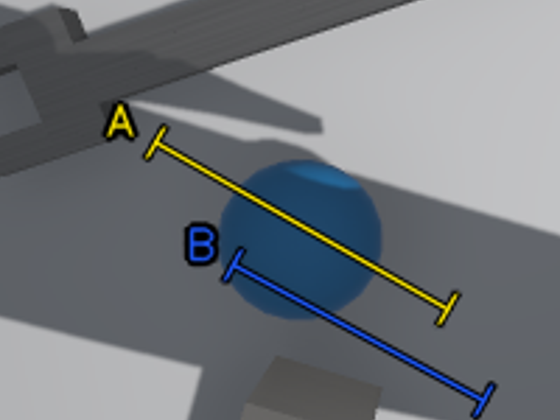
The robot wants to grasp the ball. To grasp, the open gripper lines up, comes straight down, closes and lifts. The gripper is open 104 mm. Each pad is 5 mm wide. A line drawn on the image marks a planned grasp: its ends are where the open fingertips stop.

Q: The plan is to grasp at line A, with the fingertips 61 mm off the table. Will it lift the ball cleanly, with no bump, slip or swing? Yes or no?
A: No
